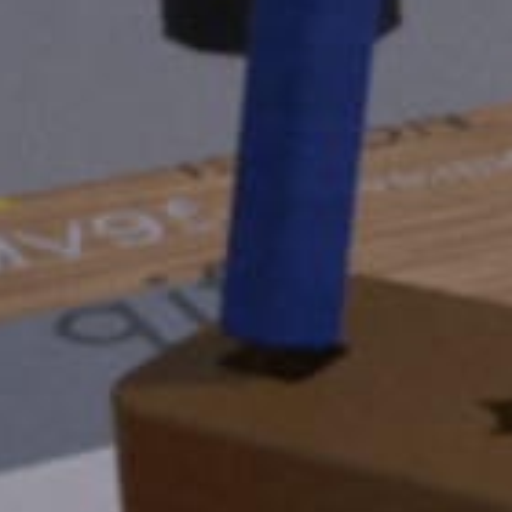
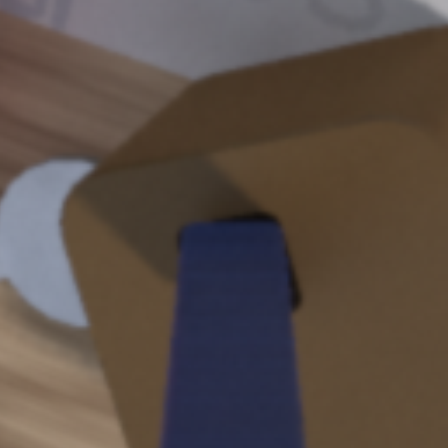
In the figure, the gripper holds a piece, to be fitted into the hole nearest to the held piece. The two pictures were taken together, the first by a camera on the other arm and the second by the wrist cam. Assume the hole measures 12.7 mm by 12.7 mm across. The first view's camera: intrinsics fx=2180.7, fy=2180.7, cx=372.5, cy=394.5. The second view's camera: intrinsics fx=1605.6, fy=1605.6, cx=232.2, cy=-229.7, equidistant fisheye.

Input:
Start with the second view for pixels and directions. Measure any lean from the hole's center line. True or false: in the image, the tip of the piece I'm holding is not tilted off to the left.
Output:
False

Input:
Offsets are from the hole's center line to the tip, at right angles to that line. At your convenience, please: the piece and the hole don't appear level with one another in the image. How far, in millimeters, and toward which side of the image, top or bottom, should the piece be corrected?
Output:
Toward the bottom, 0.8 mm

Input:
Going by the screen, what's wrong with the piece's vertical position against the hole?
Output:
It's high

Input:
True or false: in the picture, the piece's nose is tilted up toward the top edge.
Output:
False

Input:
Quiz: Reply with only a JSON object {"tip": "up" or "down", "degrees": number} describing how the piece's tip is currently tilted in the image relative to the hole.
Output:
{"tip": "down", "degrees": 4.5}

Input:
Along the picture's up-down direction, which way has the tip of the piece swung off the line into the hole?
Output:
Downward

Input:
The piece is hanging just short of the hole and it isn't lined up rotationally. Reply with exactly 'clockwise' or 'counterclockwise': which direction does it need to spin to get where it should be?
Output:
counterclockwise

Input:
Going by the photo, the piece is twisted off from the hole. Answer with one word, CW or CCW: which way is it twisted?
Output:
CW

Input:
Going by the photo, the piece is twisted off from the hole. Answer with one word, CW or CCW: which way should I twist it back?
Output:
CCW
